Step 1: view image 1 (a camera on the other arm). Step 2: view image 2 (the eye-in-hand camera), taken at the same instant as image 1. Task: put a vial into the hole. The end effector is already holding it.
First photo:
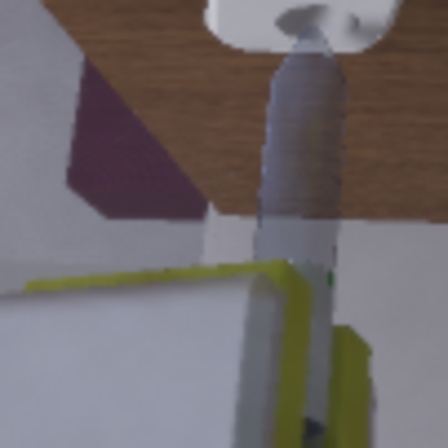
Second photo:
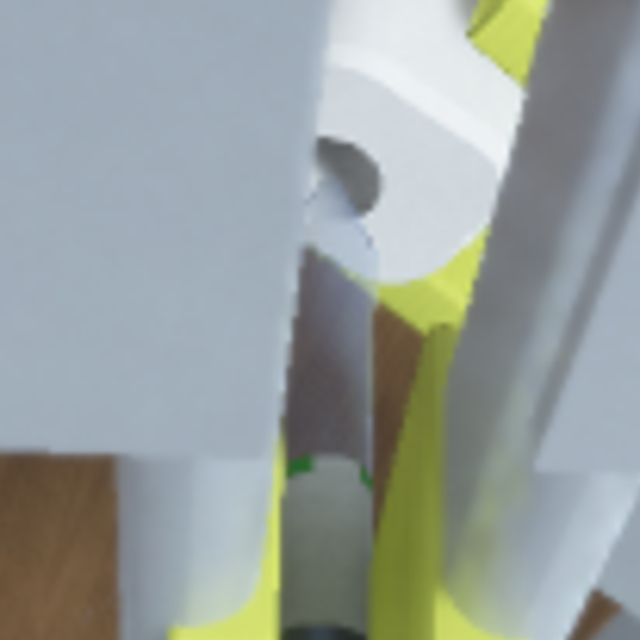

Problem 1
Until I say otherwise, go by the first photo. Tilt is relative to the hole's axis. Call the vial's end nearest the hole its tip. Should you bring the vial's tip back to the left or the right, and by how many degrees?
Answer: The left, 4°
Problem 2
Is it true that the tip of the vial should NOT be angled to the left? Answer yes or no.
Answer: no
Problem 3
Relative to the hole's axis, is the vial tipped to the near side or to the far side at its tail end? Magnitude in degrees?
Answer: near side, 10°
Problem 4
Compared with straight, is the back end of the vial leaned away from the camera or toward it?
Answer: Toward the camera
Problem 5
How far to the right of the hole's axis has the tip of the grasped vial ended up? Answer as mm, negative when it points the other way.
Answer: 0
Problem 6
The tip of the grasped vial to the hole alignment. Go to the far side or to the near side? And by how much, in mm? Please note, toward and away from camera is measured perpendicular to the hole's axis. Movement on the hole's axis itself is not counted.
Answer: 0 mm
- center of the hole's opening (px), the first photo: (317, 23)
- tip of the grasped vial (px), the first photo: (314, 31)
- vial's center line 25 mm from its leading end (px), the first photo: (296, 236)
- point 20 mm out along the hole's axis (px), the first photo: (316, 196)
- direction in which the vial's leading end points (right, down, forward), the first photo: [0.13, -0.86, 0.49]
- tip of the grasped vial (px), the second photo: (328, 186)
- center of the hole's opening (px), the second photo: (330, 181)
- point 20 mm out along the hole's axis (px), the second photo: (280, 373)
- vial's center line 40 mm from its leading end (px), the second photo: (318, 603)
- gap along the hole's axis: 1 mm
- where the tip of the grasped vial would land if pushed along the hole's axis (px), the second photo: (330, 178)
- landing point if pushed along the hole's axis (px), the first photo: (314, 23)
